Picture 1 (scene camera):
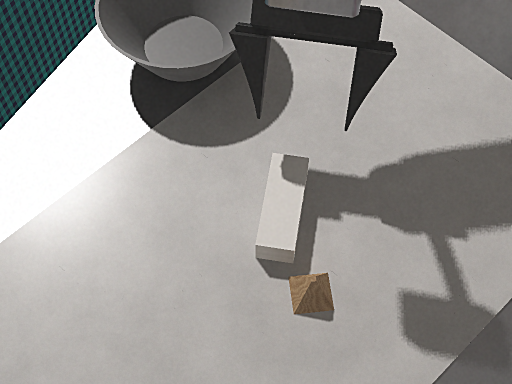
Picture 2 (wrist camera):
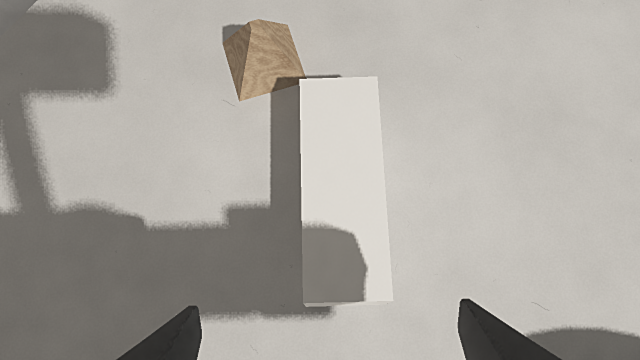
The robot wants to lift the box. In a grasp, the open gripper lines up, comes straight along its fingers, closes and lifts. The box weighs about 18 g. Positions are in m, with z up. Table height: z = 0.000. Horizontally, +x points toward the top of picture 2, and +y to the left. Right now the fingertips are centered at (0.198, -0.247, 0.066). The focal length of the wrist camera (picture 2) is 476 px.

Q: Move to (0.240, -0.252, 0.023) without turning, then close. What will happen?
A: It's held firmly, and lifts cleanly.

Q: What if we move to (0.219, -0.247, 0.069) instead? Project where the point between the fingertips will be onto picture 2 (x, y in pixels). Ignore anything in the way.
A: (328, 240)

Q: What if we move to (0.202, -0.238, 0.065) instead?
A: (294, 303)

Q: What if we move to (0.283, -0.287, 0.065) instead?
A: (449, 45)

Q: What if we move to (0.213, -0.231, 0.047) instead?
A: (277, 272)

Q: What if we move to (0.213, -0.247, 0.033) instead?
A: (327, 275)

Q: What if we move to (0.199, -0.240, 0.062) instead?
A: (302, 313)

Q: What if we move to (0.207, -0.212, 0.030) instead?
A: (229, 295)
